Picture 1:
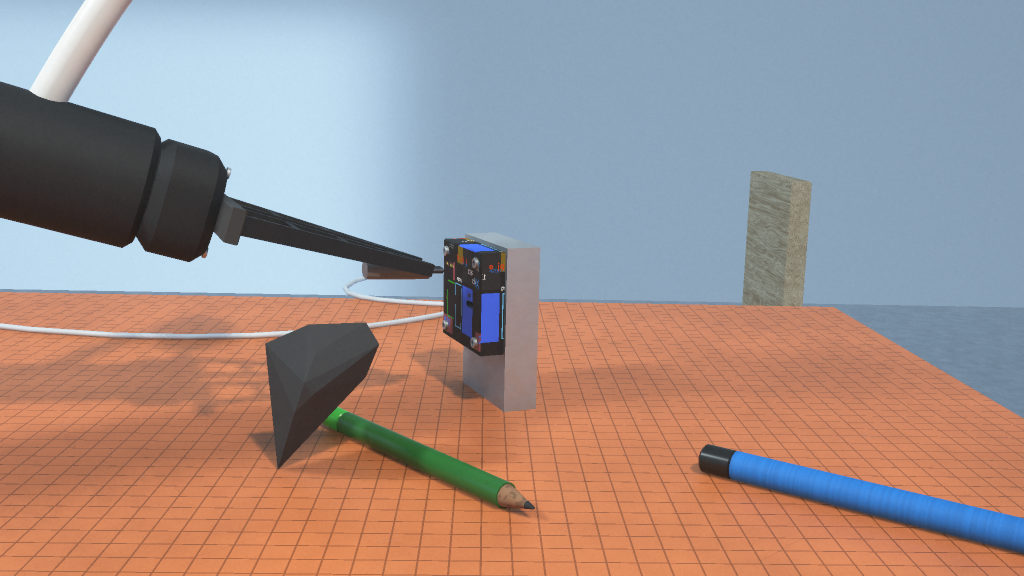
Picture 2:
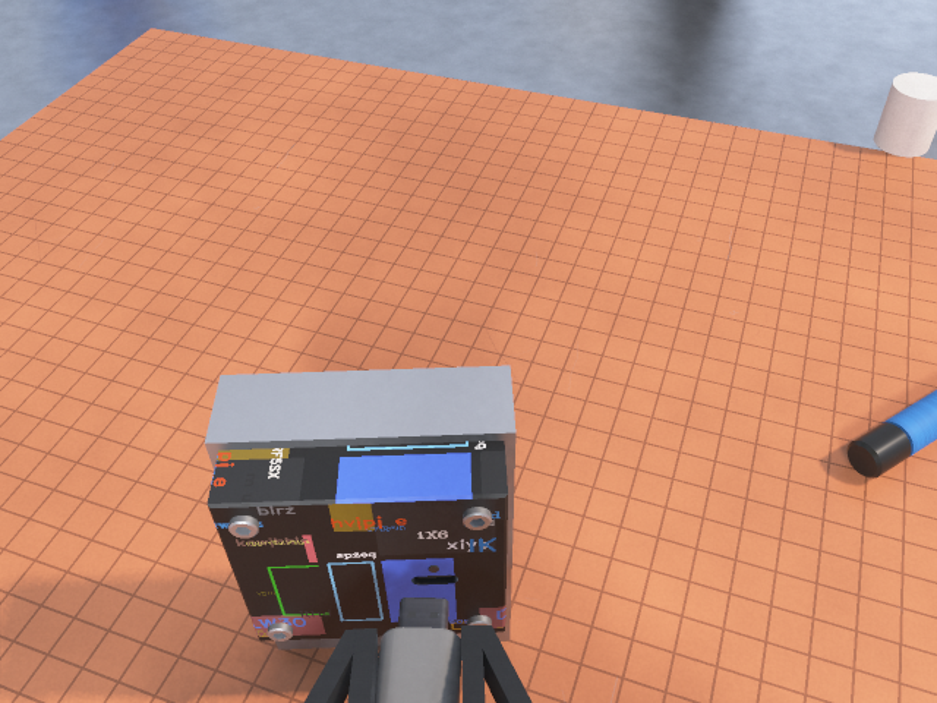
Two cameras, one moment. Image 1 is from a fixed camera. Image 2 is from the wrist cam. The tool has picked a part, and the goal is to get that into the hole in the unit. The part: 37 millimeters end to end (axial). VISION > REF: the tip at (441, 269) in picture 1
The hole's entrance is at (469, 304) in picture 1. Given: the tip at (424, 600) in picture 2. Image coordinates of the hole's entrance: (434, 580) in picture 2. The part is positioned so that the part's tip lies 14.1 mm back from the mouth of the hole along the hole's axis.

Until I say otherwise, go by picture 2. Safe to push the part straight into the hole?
Not yet. Swing the part's rear end 4° right, pivoting on its tip. Shift the part 1.8 mm right and 17.4 mm farther from the camera. Then slide it straight in.

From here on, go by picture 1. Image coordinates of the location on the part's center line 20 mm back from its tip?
(400, 269)

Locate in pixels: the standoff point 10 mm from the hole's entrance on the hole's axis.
(450, 305)

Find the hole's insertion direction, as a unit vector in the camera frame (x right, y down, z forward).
[0.92, -0.05, 0.39]

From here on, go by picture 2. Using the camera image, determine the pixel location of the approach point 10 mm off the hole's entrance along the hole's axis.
(434, 628)

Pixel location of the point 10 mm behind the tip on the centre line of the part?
(420, 656)

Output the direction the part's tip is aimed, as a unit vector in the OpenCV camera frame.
[0.03, -0.68, 0.73]

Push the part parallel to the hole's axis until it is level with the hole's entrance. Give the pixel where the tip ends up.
(425, 529)

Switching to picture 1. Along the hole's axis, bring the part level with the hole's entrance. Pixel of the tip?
(469, 268)

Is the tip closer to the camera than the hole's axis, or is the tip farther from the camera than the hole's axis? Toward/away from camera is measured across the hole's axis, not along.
Closer

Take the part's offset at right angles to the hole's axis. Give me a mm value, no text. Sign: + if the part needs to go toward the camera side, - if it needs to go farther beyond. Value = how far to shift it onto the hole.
-2.4
